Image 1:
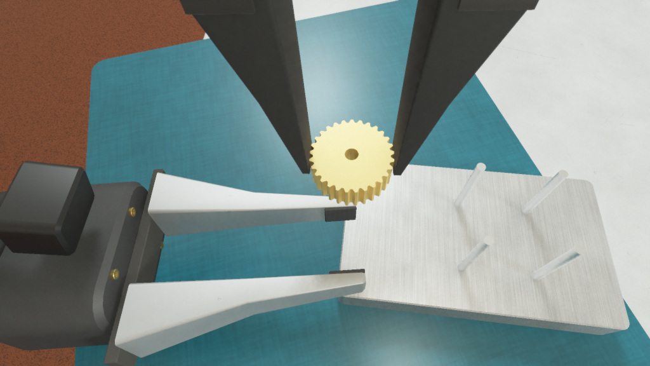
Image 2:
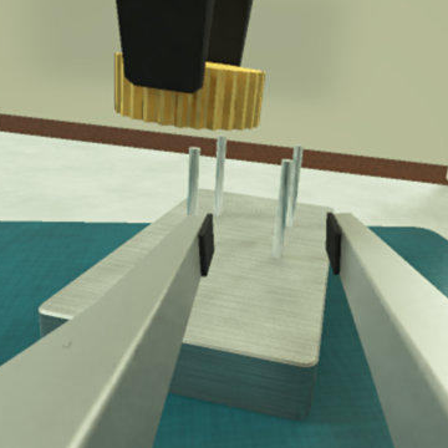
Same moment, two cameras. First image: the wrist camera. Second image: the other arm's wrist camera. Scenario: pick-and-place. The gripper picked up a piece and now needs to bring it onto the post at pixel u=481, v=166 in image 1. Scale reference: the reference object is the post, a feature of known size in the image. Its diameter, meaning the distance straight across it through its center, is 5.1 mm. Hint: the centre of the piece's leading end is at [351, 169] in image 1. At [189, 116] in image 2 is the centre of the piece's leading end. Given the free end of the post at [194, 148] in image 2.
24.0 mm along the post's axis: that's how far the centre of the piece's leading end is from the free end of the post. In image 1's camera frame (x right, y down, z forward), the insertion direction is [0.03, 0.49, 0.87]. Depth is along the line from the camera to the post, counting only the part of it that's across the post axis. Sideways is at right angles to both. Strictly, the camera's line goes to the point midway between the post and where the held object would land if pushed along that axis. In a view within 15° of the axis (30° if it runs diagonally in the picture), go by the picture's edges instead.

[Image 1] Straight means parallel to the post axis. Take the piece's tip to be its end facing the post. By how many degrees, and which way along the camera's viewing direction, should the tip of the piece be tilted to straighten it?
2° toward the camera
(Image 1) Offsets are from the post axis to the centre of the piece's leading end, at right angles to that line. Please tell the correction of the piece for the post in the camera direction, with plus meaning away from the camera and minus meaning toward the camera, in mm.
+45 mm
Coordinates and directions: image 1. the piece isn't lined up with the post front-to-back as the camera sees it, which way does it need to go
back, away from the camera
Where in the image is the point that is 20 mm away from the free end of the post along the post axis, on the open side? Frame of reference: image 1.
[494, 146]
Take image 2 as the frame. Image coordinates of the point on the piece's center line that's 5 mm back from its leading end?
[190, 97]
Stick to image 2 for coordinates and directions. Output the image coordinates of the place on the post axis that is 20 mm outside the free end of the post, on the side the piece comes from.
[196, 105]
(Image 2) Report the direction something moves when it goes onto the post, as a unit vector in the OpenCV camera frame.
[-0.10, 0.95, 0.30]
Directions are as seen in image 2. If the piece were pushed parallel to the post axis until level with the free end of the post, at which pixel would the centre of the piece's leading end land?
[186, 197]
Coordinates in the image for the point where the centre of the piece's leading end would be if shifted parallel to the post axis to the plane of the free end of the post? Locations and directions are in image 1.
[349, 192]
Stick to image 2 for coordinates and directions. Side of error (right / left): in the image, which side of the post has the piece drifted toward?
Left
